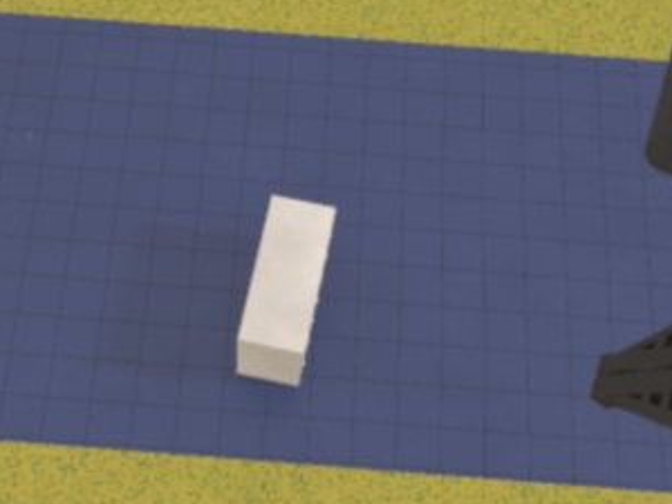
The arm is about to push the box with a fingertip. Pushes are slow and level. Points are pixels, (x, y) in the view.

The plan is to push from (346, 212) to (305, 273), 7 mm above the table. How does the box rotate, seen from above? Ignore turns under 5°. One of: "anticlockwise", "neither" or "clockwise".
neither
